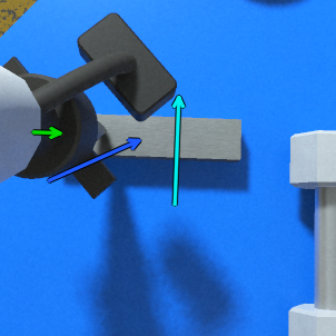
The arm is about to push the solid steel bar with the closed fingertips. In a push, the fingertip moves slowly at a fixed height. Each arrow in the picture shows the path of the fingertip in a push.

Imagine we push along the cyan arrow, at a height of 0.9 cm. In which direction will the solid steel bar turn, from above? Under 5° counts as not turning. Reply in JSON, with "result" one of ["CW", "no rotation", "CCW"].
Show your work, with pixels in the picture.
The push goes from (174, 204) to (178, 97).
In the picture, it goes mostly up.
The center of mass is at (147, 138).
The push's line passes right of the center of mass.
Pushing up, right of the center of mass, turns it counterclockwise.
Answer: {"result": "CCW"}
